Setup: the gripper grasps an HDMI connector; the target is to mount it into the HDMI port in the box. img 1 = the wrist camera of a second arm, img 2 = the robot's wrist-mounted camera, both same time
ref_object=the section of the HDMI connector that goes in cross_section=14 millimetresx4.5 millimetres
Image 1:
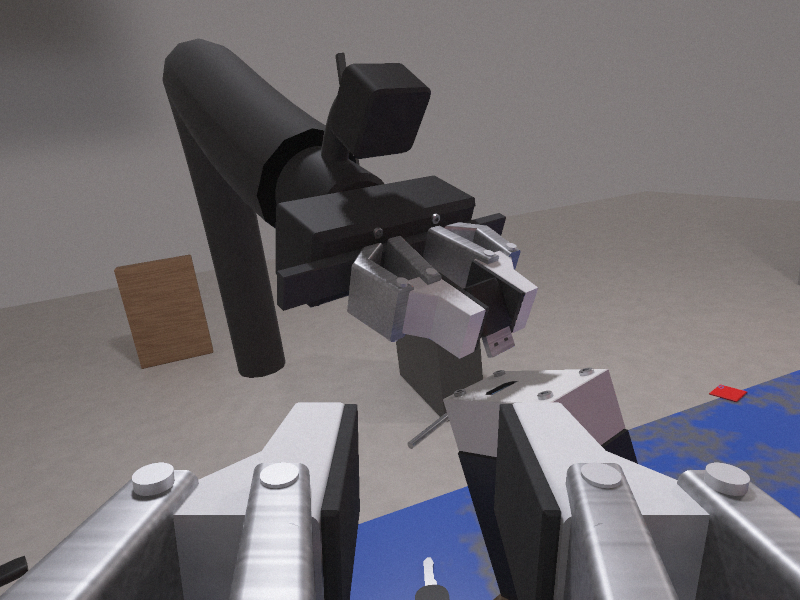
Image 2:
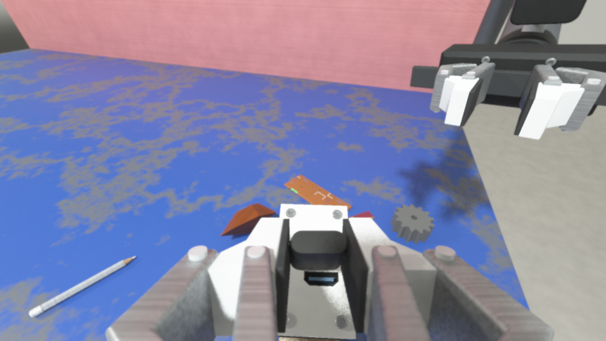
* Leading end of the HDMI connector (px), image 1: [500, 352]
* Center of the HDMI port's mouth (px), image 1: [500, 388]
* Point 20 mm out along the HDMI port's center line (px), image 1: [486, 340]
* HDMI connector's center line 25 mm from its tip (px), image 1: [481, 293]
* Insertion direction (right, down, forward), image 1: [0.29, 0.96, 0.04]
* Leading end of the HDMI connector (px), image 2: [314, 265]
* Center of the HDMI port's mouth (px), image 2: [321, 278]
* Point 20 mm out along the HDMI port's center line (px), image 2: [323, 267]
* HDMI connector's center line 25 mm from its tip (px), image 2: [318, 245]
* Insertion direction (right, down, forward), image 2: [0.01, 0.57, 0.82]
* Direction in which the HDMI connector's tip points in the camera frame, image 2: [-0.01, 0.57, 0.82]
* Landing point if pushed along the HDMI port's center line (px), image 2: [313, 272]
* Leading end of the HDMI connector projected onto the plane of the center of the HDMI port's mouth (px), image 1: [510, 385]
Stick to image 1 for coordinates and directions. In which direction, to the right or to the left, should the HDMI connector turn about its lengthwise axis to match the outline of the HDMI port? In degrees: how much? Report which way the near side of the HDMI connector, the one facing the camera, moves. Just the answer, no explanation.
Left, 2°
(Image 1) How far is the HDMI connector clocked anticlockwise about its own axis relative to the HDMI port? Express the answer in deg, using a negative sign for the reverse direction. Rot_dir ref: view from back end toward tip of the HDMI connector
2
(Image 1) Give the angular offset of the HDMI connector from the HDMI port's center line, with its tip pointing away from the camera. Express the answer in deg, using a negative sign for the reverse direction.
1
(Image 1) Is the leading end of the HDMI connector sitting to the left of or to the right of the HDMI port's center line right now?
Right
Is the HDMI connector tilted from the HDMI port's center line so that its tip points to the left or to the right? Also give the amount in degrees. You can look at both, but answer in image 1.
Right, 1°
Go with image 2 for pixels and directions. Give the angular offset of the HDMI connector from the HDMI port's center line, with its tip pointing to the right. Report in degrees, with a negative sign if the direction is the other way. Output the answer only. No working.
-1
